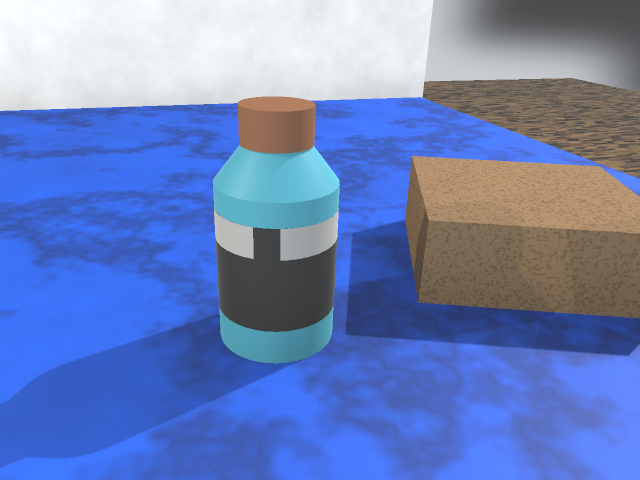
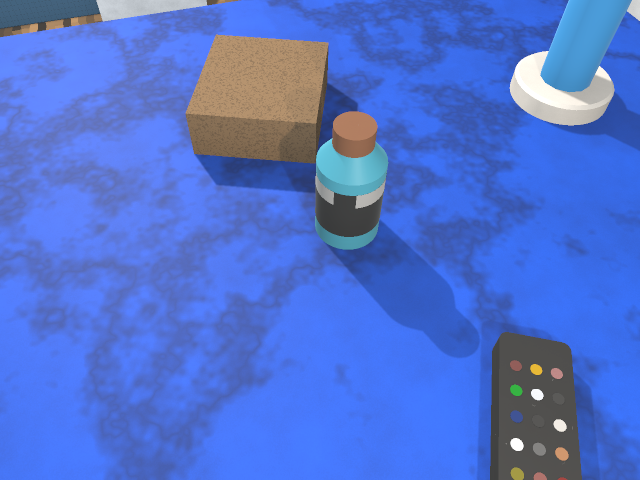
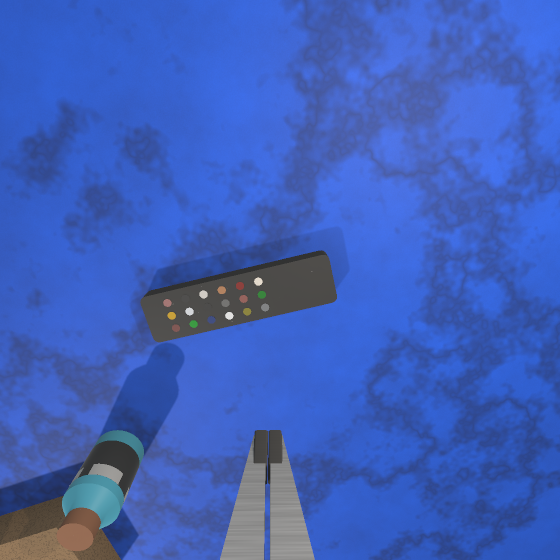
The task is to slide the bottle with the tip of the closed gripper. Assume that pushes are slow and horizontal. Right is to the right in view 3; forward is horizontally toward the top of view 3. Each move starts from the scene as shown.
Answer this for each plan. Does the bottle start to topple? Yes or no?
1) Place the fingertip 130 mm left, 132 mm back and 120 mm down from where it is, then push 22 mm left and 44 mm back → Yes
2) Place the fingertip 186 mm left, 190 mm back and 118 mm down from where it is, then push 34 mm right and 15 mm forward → Yes
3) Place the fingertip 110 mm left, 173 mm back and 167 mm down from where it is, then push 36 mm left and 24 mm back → No
